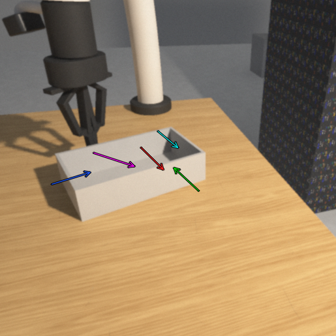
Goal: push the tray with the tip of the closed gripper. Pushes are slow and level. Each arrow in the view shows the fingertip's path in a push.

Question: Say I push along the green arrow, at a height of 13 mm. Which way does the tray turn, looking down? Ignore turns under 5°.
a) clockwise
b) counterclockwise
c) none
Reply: b
